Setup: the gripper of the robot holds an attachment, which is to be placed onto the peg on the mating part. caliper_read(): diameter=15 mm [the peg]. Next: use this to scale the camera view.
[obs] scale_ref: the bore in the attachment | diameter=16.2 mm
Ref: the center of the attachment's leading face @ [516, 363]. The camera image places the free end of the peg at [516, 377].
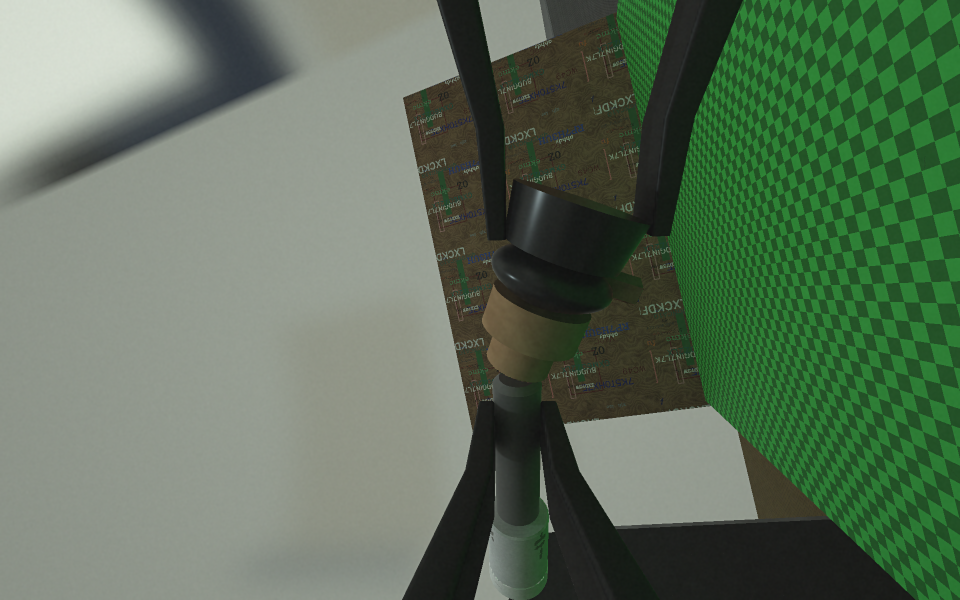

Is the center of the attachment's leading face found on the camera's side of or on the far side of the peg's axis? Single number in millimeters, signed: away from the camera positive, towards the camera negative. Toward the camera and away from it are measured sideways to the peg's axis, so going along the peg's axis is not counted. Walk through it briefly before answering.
Leading end at [516, 363], peg at [516, 377]
Gap along the axis ≈ 3.7 mm
Pushed straight on, it lands at [517, 373]
Its miss has a component of 3.2 px away from the camera
Scale that way ≈ 1.75 px/mm
Offset = 3.2 / 1.75 = 1.8 mm
Answer: 1.8
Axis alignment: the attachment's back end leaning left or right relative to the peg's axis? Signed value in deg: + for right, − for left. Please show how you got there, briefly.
Leading end at [516, 363]
50 mm back along its center line: [579, 203]
If it were straight, that would be at [515, 194]
The difference has a component of 64.6 px right
At about 3.92 px/mm, that's 64.6 / 3.92 = 16.5 mm
Its back end leans asin(16.5 / 50) = 19° that way, so its leading end points left
Answer: 19
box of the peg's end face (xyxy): [498, 367, 535, 387]
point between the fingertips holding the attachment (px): [572, 231]
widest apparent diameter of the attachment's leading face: 65 px
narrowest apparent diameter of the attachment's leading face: 30 px
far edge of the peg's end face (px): [516, 367]
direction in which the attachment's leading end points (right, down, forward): [-0.29, 0.89, 0.36]
